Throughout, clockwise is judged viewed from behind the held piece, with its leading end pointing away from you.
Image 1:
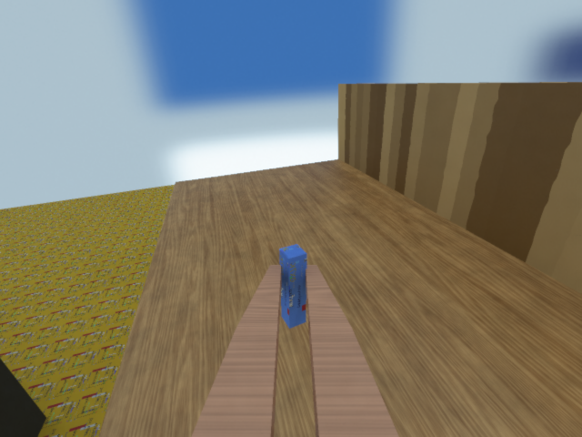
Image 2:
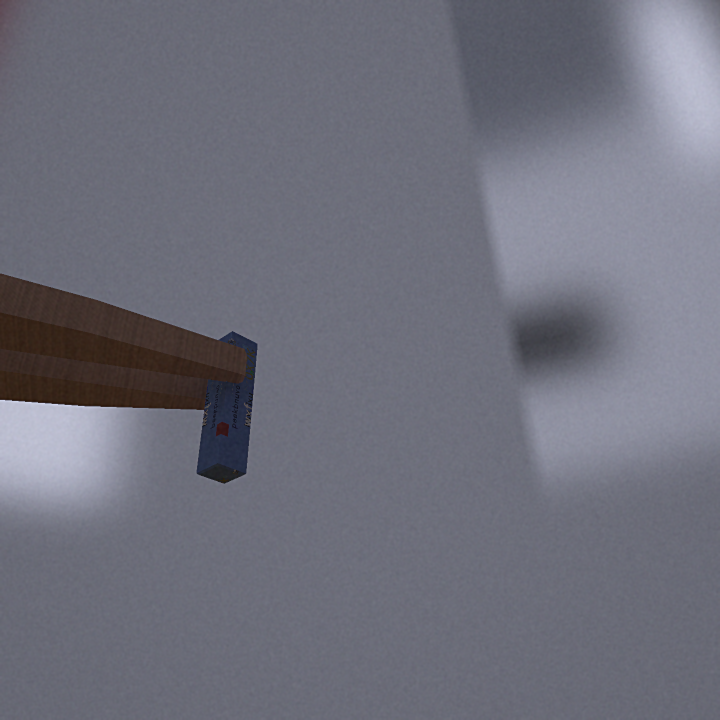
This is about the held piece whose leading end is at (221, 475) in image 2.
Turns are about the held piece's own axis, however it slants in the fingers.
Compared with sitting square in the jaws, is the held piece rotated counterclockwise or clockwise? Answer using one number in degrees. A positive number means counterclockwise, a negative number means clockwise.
+27
